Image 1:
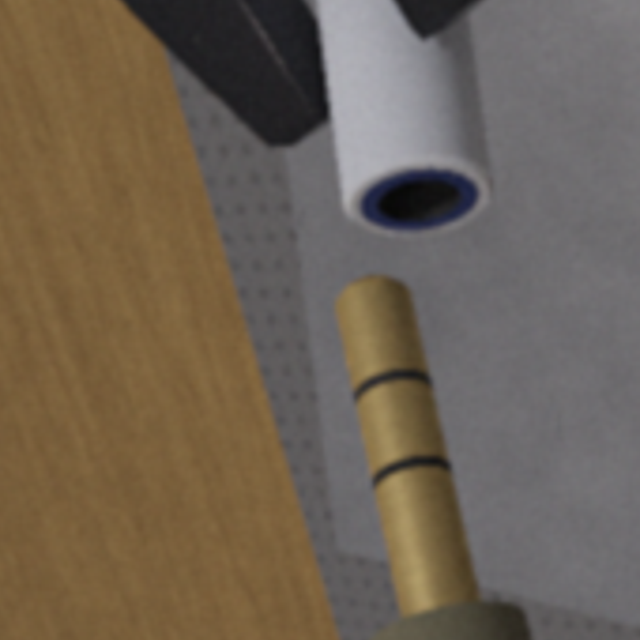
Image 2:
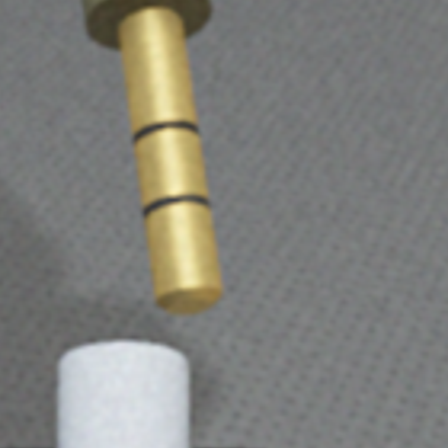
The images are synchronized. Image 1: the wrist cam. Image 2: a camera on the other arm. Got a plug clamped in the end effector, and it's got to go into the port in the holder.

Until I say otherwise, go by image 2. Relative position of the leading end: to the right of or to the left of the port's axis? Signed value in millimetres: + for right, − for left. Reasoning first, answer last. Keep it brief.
Leading end at (190, 307), port at (123, 360)
Gap along the axis ≈ 5.0 mm
Pushed straight in, it lands at (191, 358)
Its miss has a component of 68.1 px right
Scale that way ≈ 10.83 px/mm
Offset = 68.1 / 10.83 = 6.3 mm
So: 6.3
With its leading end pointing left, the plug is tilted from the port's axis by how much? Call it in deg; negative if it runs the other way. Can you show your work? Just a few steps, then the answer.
Leading end at (190, 307)
30 mm back along its center line: (148, 18)
If it were straight, that would be at (185, 17)
The difference has a component of 37.2 px left
At about 10.19 px/mm, that's 37.2 / 10.19 = 3.7 mm
Its back end leans asin(3.7 / 30) = 7° that way, so its leading end points right
So: -7
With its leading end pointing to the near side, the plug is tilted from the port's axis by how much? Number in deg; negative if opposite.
-1
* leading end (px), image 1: (371, 290)
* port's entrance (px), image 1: (419, 200)
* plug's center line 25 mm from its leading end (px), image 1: (433, 572)
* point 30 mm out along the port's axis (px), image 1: (469, 564)
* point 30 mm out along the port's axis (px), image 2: (122, 66)
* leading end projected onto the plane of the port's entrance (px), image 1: (363, 233)
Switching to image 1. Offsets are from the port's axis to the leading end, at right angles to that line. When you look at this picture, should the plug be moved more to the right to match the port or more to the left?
right
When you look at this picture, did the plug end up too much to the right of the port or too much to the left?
left
